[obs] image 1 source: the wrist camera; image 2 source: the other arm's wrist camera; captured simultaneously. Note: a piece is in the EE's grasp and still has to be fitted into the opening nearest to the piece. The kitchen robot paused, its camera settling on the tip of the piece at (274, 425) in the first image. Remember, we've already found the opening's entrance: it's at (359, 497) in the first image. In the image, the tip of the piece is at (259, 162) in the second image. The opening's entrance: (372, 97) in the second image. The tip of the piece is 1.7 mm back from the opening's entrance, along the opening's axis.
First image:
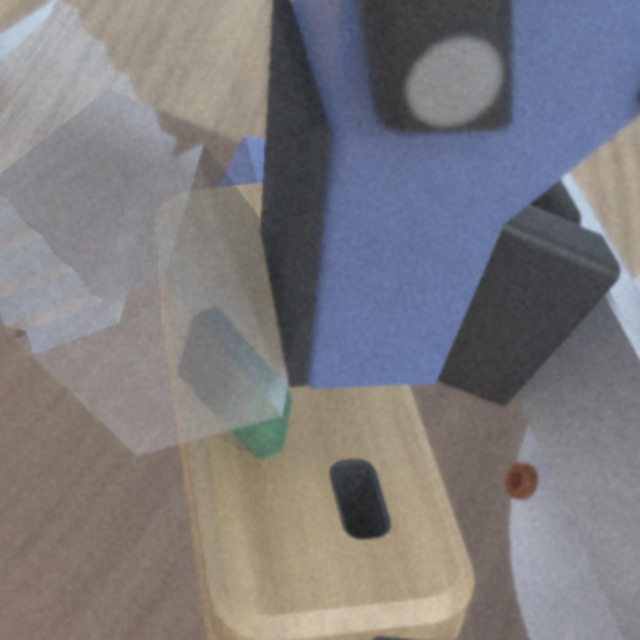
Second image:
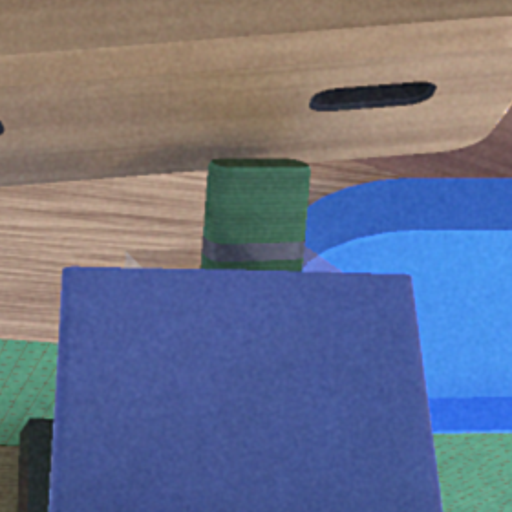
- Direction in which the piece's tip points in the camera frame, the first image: [0.58, 0.59, 0.56]

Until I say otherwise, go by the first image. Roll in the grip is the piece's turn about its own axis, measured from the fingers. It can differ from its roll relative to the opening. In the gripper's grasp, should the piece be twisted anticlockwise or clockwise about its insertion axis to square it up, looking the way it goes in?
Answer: Anticlockwise

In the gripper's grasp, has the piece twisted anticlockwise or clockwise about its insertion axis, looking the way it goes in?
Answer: Clockwise

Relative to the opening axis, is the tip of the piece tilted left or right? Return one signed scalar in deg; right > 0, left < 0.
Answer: +33

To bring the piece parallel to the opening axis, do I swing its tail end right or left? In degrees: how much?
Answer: Right, 33°
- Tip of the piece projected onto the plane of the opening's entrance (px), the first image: (273, 439)
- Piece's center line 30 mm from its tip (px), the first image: (21, 142)
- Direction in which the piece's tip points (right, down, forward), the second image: [0.06, -0.99, -0.15]
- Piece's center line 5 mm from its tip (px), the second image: (253, 239)
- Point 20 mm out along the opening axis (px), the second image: (430, 445)

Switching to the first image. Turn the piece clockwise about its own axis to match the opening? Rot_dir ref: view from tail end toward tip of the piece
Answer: No

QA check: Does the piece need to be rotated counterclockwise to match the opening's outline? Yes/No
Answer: Yes
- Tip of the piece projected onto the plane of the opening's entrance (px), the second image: (256, 138)
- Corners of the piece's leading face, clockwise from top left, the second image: (203, 158), (298, 158), (316, 167), (218, 168)

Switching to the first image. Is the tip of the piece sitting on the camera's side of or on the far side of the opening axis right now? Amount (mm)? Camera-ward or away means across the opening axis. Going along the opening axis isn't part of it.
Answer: Far side, 5 mm
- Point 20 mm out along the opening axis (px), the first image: (390, 304)
